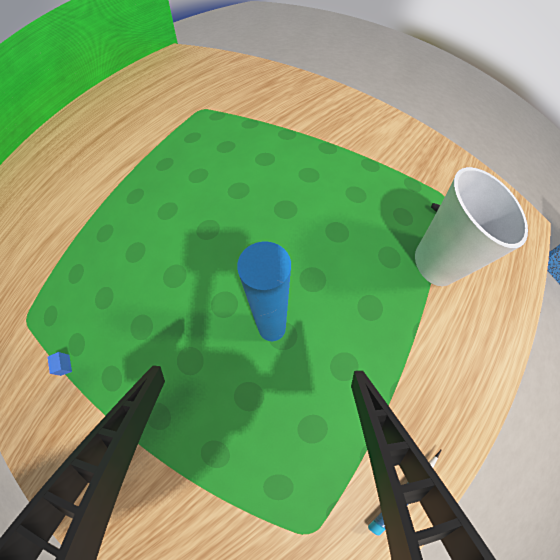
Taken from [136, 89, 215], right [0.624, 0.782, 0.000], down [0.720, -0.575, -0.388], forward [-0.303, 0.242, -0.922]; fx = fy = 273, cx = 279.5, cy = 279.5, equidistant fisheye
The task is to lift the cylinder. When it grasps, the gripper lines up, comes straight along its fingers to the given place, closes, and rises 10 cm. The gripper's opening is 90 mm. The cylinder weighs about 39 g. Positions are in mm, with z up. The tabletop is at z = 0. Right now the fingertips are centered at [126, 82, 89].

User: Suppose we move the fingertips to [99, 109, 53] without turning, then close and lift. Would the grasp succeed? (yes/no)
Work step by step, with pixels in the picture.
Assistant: Open fingertips: [197, 318] and [340, 319]
Their height above the table: 53 mm
Way in: clear.
The fingers overlap it by 11 mm from their tips.
Width at the pads: 20 mm
Once gripped, the pads press on it about 20° from head-on.
Weight: about 39 g
Center of mass: [269, 306]
The pads can hold that.
Answer: yes

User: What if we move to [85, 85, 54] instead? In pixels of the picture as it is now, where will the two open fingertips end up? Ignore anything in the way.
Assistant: [156, 322] and [296, 326]

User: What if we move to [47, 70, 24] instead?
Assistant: [136, 305] and [245, 308]
